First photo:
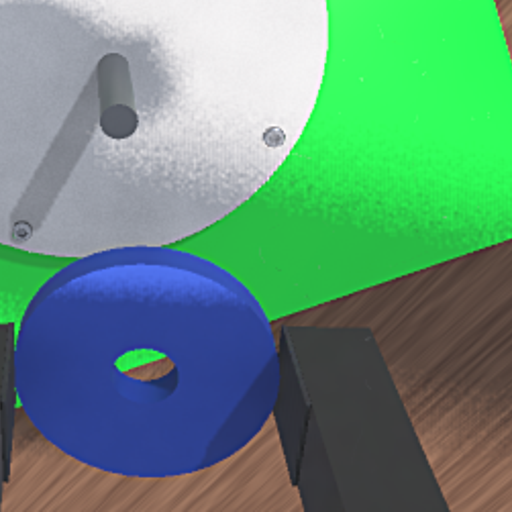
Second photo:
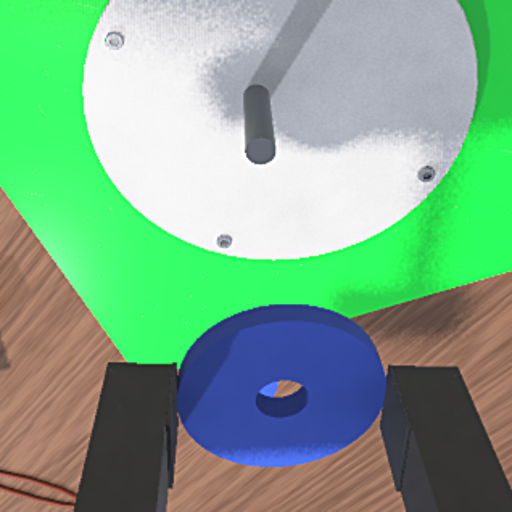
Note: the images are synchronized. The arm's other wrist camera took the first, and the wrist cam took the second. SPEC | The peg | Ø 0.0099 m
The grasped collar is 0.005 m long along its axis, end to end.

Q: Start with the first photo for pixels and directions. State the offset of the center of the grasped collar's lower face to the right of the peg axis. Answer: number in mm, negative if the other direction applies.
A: 0
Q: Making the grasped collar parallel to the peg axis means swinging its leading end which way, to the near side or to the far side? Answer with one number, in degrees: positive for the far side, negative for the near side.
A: +1
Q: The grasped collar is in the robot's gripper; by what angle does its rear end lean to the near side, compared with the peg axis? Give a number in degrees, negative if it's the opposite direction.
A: -1
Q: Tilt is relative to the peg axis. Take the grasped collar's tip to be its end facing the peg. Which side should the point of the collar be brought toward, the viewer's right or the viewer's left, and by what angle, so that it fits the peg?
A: The viewer's left, 4°
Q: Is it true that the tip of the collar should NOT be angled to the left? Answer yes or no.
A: no
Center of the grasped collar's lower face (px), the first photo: (144, 354)
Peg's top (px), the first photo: (119, 122)
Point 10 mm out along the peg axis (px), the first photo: (120, 139)
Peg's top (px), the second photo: (260, 151)
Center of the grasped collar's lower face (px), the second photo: (278, 379)
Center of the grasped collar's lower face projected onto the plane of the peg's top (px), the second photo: (260, 151)
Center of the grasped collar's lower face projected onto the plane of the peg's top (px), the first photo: (119, 122)
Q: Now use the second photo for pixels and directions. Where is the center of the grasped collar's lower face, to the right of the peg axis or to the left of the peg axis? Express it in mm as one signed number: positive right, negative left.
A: 0
